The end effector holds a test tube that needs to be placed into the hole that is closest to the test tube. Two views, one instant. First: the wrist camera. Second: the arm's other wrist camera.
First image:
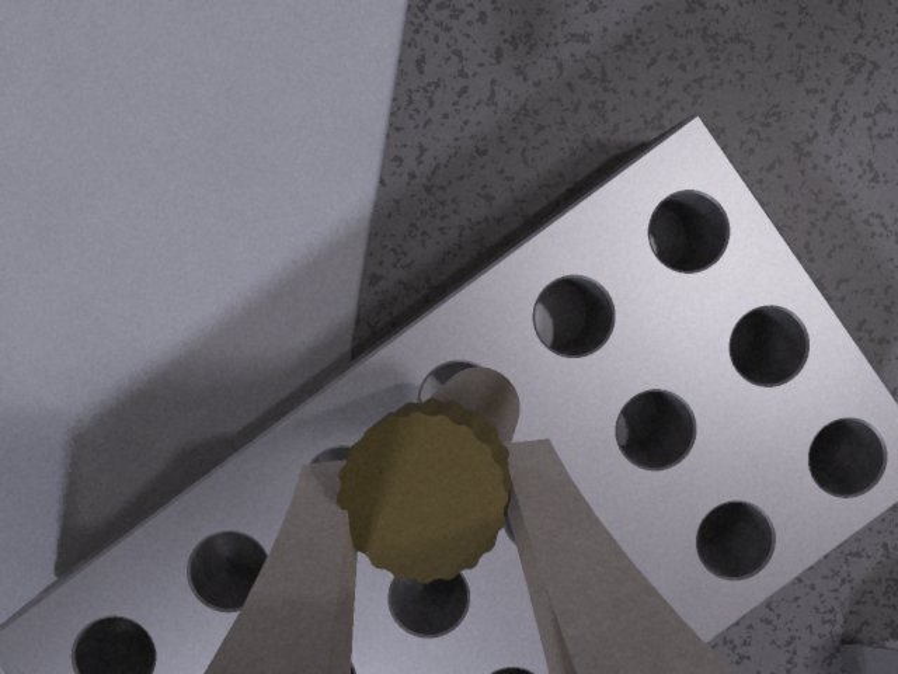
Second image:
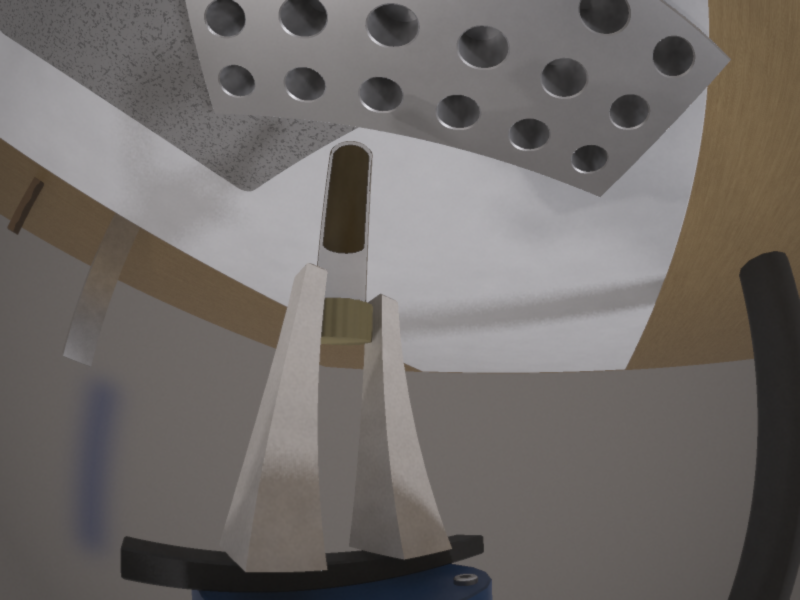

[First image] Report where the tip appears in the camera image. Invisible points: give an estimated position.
(480, 406)
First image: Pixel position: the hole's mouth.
(459, 401)
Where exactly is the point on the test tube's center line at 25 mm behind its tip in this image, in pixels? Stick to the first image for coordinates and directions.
(463, 432)
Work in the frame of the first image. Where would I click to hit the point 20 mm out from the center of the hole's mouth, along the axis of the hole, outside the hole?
(465, 415)
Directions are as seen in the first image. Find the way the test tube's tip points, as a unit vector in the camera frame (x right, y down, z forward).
[0.14, -0.07, 0.99]
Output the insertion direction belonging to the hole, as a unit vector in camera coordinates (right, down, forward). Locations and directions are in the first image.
[-0.05, -0.06, 1.00]
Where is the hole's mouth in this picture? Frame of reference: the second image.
(380, 95)
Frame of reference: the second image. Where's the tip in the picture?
(351, 153)
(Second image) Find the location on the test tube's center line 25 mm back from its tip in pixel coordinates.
(345, 216)
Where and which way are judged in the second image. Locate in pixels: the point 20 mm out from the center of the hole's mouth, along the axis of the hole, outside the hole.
(370, 124)
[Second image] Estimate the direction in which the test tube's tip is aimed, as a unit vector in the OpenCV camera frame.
[0.00, -0.97, 0.24]
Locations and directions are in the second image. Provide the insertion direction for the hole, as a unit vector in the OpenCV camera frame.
[0.14, -0.92, 0.35]
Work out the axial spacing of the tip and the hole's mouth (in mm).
34.3
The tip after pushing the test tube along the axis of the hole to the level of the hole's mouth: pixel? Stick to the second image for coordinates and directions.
(371, 97)
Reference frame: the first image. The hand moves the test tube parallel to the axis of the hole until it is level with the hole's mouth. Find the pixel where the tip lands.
(467, 384)
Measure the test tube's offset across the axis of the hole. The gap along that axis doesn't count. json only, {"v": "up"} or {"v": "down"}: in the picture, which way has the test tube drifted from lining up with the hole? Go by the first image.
{"v": "up"}
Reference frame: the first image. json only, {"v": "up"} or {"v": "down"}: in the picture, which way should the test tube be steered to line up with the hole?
{"v": "down"}
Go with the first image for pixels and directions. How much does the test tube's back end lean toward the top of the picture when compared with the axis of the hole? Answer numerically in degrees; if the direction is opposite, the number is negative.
-1
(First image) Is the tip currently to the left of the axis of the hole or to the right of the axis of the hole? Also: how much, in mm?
1.7 mm right
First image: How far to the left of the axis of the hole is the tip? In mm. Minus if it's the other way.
-1.7
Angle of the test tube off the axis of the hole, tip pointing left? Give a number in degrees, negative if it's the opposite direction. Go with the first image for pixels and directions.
-10
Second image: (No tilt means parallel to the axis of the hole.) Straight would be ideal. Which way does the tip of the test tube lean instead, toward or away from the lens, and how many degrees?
Toward the lens, 4°
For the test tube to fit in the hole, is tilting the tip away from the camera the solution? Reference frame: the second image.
Yes
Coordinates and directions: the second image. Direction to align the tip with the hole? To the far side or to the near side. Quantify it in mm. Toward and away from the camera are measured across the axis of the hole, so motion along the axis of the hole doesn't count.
2.6 mm to the near side
